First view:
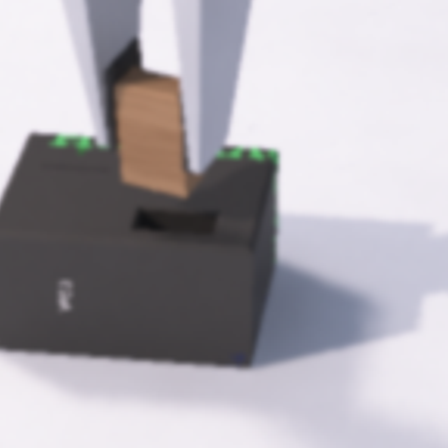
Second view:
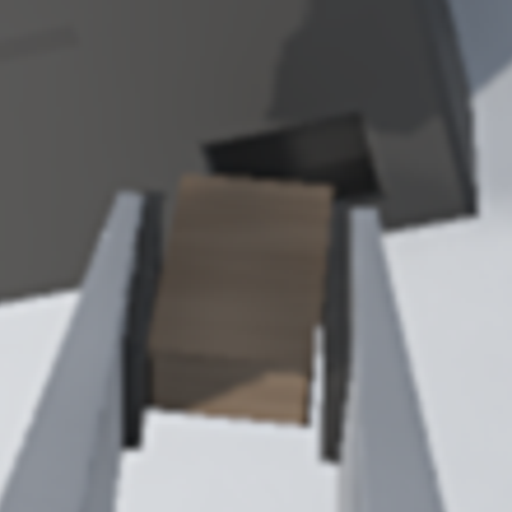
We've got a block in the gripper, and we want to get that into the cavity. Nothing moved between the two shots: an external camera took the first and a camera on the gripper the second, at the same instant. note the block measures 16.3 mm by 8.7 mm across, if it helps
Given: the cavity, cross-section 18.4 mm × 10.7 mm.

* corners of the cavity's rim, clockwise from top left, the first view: (140, 206), (219, 212), (212, 234), (133, 228)

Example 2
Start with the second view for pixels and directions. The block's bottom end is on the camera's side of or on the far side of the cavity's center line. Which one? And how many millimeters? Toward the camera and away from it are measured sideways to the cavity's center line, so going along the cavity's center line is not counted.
0.1 mm to the camera's side
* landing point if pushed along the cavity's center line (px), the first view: (163, 216)
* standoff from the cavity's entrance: 9.0 mm
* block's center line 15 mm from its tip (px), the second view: (242, 300)

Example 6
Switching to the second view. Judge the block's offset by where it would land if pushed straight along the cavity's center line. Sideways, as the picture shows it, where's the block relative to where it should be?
Too far left

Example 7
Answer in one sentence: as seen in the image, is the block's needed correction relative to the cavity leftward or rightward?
Its needed correction is rightward.
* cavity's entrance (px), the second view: (294, 171)
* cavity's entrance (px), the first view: (176, 220)
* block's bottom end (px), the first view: (163, 181)
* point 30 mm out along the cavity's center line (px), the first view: (177, 104)
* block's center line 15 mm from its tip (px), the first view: (159, 128)
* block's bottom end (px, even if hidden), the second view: (255, 206)

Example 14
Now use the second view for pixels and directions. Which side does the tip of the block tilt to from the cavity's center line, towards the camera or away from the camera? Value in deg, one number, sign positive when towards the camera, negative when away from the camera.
9
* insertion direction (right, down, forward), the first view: [-0.04, 0.93, 0.38]
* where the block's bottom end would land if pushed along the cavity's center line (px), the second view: (262, 165)
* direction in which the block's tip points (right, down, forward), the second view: [0.10, -0.59, 0.80]

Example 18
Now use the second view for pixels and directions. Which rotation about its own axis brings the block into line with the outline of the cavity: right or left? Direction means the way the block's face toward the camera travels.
left

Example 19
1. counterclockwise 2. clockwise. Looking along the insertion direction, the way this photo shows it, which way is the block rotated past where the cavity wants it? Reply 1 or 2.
2
